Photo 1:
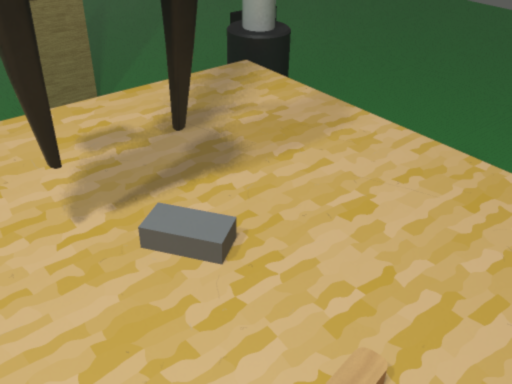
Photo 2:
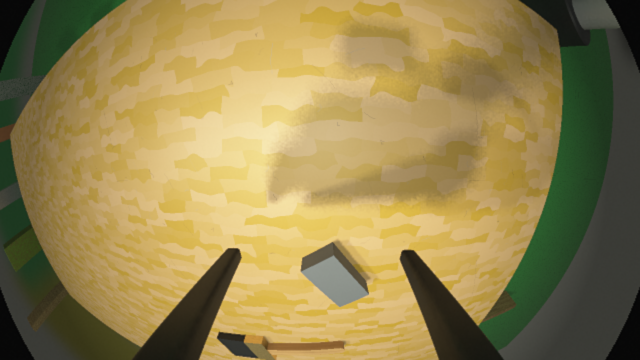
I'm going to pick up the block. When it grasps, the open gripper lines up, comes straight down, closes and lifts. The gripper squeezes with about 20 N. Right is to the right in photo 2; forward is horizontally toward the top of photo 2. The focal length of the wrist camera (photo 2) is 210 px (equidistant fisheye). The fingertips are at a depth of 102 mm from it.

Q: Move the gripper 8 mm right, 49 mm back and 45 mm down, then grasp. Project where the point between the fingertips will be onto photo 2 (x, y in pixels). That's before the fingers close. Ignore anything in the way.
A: [331, 267]

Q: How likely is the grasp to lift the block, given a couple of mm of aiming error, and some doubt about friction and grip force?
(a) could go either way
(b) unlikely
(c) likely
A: c
